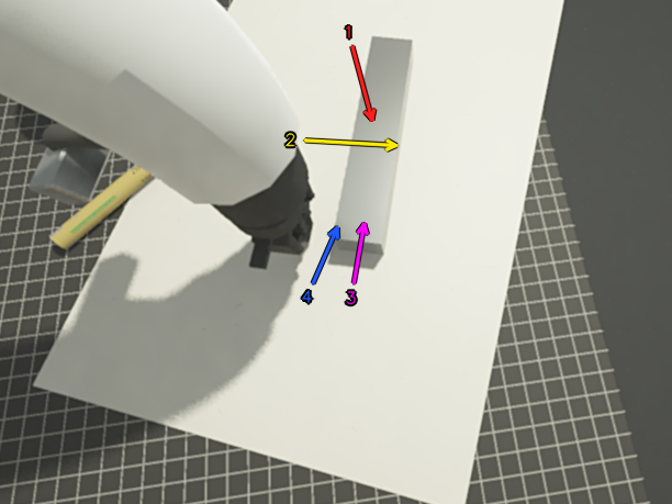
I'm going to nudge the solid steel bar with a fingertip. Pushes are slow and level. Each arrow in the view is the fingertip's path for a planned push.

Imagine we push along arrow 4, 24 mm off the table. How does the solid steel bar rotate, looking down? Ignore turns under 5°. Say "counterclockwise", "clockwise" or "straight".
straight
